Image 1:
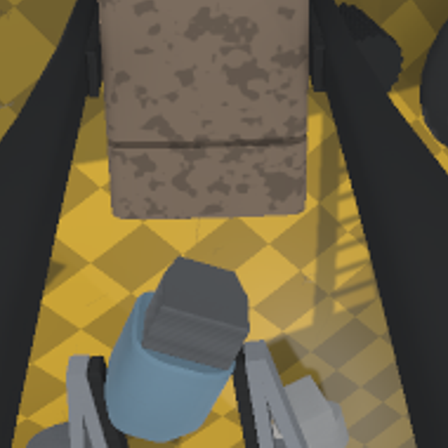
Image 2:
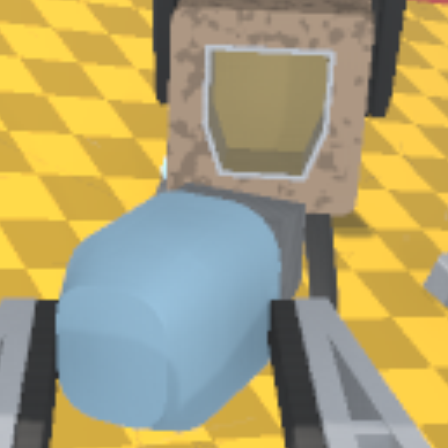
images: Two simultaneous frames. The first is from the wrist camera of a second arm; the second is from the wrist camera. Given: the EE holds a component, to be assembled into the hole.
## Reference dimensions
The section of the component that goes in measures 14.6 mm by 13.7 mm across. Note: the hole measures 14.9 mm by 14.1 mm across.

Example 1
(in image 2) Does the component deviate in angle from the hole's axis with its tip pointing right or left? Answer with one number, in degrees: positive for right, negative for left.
+22
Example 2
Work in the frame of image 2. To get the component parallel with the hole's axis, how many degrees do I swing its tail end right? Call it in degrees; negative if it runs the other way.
+22
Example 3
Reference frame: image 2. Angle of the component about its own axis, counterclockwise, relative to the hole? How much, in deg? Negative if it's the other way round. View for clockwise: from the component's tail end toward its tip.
+1
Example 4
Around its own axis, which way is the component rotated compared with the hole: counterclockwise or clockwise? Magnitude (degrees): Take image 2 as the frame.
1° counterclockwise
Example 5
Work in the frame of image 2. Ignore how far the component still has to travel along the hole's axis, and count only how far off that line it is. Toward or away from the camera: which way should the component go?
Toward the camera
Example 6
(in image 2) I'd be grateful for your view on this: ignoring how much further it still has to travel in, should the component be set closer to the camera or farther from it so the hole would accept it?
closer
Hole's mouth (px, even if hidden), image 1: [207, 168]
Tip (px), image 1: [206, 289]
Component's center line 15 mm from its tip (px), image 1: [172, 356]
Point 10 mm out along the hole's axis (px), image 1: [209, 229]
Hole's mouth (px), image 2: [265, 114]
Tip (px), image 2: [244, 256]
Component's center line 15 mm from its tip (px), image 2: [180, 305]
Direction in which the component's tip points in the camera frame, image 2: [0.48, -0.43, 0.76]
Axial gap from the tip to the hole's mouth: 27 mm
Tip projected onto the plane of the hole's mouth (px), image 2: [257, 174]
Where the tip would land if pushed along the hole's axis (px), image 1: [203, 141]
